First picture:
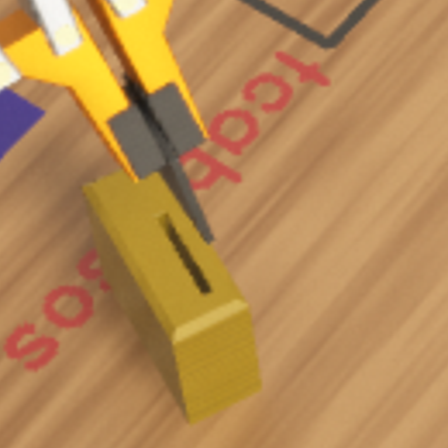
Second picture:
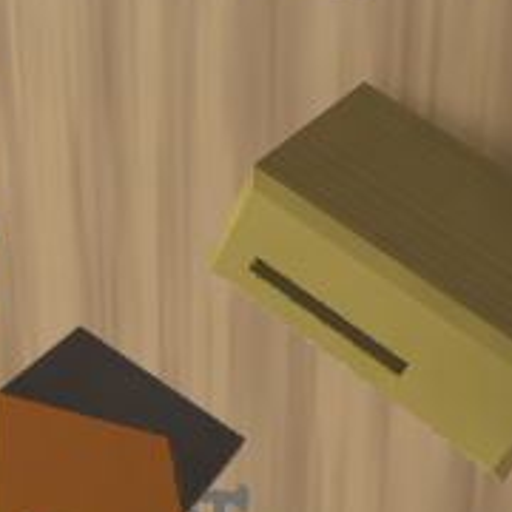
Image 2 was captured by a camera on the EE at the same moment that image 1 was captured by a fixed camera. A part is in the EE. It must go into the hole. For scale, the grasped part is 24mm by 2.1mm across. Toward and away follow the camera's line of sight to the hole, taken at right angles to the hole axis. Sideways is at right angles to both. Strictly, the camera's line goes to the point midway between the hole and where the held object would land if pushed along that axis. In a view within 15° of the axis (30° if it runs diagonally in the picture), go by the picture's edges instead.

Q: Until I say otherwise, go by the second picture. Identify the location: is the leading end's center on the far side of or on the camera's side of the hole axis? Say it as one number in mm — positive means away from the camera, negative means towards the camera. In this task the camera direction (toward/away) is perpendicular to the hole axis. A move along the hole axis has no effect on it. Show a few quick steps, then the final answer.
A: The second picture: leading end at (158, 386), hole at (326, 316)
The first picture: leading end at (185, 205), hole at (183, 252)
Let g be the gap along the axis, d the offset away from the second picture's camera, and s the offset downward in the second picture
s ≈ -8.4 mm
In the second picture it looks 20.0 mm out along the axis: 0.61 g + 0.79 d + 0.03 s = 20.0
In the first picture it looks 2.4 mm across the axis (right is positive): 1.0 d - 0.08 s = 2.4
Solving: g = 31.0 mm, d = 1.7 mm
So: 1.7
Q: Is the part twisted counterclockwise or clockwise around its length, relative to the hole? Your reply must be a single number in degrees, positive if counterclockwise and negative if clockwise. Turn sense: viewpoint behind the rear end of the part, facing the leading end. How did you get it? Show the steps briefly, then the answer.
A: Across its leading end, its midline runs from (77, 330) to (243, 444)
Matched to the hole, that would run from (78, 328) to (242, 446)
So it's rolled about 2° counterclockwise
So: 2
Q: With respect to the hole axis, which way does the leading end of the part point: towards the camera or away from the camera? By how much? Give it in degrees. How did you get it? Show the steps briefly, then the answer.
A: If it were straight, the part would be seen about 45° from end-on
It's seen about 37° from end-on
Its rear end leans 45 - 37 = 8° towards the camera, so its leading end points away from the camera
So: Away, 8°
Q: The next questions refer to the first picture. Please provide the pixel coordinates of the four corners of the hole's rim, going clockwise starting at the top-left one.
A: (155, 216), (165, 211), (212, 290), (202, 295)
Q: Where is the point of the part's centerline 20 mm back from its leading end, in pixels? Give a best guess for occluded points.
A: (162, 154)
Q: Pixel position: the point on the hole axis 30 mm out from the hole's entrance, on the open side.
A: (169, 179)
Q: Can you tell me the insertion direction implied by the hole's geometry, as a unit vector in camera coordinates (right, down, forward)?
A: [0.10, 0.63, 0.77]
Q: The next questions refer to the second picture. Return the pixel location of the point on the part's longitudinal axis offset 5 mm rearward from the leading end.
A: (139, 404)
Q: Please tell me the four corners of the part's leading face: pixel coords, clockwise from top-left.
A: (80, 324), (246, 438), (239, 450), (74, 337)
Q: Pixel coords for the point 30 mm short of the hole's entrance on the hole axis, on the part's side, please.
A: (219, 427)
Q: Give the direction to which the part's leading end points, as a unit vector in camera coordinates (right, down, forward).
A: [0.50, -0.25, 0.83]
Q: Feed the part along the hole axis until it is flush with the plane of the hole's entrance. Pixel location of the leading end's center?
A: (275, 278)
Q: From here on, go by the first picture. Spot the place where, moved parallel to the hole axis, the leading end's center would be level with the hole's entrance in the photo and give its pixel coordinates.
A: (199, 280)
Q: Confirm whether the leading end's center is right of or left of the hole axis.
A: Right
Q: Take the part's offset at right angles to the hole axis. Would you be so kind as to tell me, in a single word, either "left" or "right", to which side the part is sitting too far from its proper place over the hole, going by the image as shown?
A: right
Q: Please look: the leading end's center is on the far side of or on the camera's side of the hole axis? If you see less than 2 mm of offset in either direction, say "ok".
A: Camera's side
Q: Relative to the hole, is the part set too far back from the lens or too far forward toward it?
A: Too far forward toward the lens, 8.2 mm.
